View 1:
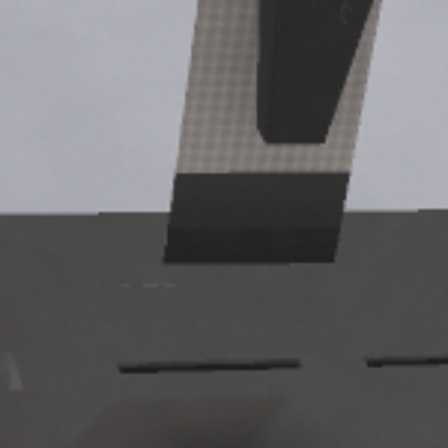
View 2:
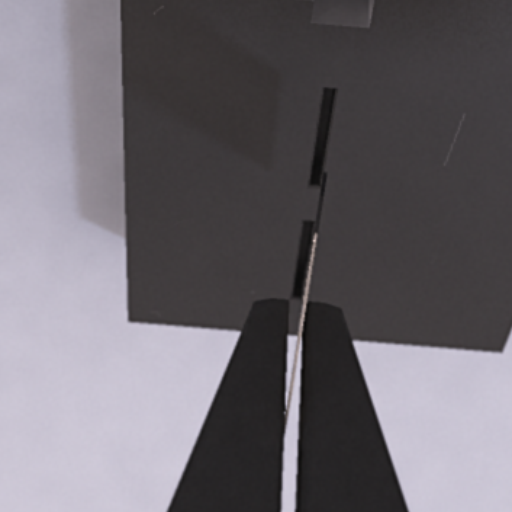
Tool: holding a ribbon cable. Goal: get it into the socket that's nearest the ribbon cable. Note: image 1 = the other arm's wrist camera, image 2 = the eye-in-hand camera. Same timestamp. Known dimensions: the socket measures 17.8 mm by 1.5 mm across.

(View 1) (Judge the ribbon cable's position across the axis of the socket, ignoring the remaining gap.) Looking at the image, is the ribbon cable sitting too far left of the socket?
No
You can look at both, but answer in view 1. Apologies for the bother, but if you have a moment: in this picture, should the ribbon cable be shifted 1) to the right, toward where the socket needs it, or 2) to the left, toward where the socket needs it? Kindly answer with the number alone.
2
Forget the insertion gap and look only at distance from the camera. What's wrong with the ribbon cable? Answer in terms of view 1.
Too far from the camera.
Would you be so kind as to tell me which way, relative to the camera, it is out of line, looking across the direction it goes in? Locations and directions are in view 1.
Away from the camera
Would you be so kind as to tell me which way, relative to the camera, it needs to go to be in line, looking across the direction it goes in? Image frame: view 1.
Toward the camera
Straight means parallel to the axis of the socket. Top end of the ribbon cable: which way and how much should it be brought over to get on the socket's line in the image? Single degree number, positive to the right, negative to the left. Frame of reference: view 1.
-2°
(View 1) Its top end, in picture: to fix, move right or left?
left
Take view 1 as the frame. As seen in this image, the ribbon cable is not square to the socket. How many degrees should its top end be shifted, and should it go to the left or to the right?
2 degrees, to the left
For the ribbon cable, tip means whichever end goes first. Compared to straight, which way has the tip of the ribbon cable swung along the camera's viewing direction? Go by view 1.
Away from the camera
